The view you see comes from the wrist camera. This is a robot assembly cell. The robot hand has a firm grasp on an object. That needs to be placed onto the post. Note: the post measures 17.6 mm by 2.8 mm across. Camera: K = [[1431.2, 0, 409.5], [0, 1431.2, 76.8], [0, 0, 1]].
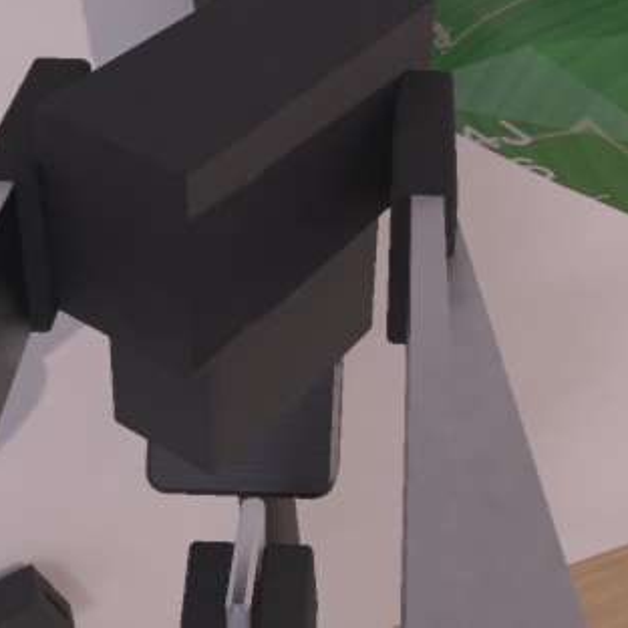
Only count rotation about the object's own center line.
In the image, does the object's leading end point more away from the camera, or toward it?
away
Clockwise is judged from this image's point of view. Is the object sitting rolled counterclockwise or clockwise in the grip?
clockwise
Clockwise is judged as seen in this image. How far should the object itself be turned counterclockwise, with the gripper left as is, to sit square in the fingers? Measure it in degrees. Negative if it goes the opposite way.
32
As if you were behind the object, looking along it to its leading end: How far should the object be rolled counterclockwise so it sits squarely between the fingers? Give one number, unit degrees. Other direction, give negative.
32
